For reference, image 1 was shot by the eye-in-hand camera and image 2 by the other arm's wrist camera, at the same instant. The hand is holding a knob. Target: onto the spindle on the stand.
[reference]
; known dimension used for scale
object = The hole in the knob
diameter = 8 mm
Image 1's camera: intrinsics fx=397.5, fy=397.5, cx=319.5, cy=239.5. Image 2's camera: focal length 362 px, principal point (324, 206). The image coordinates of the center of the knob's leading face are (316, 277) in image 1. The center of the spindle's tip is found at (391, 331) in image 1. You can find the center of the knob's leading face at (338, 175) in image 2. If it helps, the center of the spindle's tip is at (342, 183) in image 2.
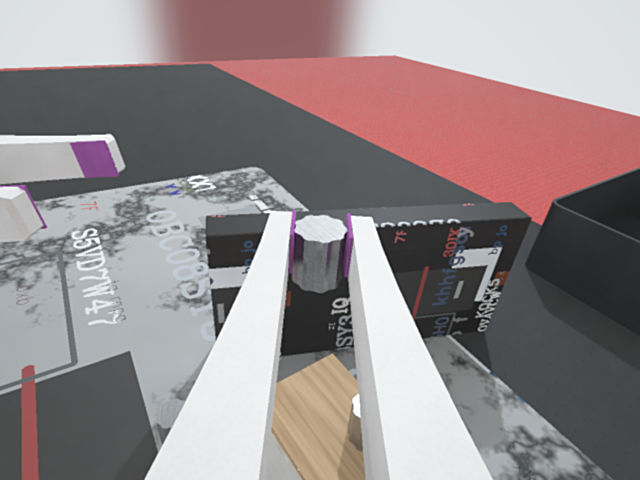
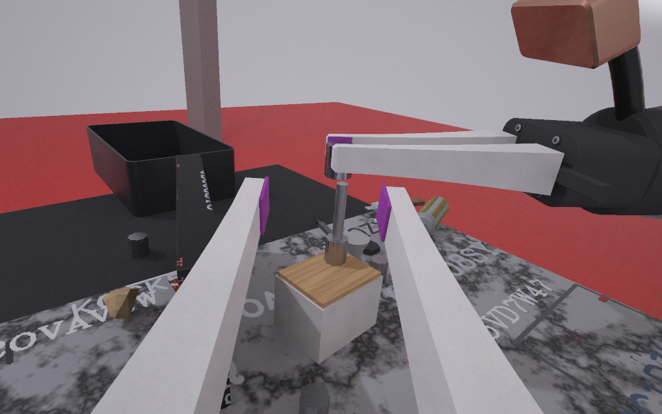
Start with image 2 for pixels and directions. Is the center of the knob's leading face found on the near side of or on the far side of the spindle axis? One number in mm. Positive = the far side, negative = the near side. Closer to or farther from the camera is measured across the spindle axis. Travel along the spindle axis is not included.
-27
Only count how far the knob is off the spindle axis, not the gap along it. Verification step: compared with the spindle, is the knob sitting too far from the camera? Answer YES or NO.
NO
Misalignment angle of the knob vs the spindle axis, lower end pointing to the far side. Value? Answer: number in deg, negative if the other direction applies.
0
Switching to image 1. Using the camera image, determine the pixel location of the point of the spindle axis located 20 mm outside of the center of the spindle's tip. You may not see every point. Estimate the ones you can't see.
(402, 284)
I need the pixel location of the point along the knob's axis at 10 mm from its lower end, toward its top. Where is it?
(318, 252)
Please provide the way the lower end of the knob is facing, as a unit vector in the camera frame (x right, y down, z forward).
[-0.07, 0.84, 0.54]
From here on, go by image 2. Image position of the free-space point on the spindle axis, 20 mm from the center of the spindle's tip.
(345, 154)
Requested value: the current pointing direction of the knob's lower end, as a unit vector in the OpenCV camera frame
[-0.06, 0.92, 0.40]
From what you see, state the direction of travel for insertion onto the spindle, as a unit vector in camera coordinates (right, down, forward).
[-0.07, 0.92, 0.39]
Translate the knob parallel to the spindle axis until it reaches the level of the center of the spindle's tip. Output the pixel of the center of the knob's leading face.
(336, 197)
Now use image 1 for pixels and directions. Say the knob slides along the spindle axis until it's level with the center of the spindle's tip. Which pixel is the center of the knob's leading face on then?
(314, 309)
